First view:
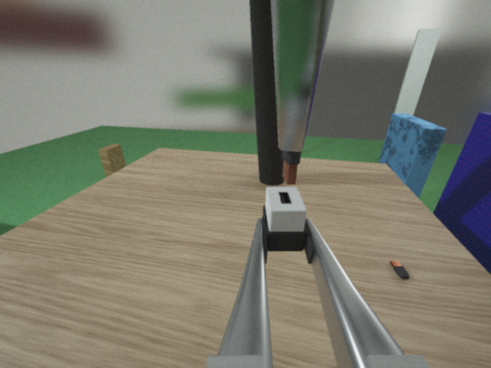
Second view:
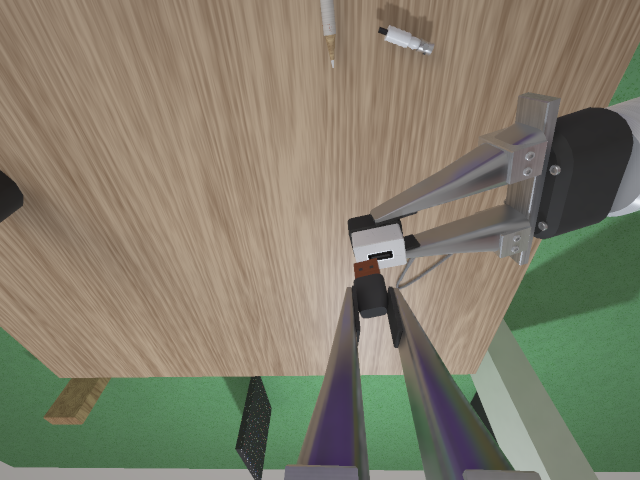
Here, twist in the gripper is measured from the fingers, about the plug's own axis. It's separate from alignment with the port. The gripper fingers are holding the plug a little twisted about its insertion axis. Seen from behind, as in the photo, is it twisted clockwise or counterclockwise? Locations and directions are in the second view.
Counterclockwise
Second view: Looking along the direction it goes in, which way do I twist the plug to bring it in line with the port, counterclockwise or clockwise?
Twist it 4° clockwise.
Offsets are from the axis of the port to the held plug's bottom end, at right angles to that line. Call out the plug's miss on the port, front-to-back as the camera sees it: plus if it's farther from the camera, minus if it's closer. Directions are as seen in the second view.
-2.8 mm
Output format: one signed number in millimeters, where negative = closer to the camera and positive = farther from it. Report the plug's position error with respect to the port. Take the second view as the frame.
-2.8
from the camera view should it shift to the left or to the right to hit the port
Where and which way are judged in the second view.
to the right
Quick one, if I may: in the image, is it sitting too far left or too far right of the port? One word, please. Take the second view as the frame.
left
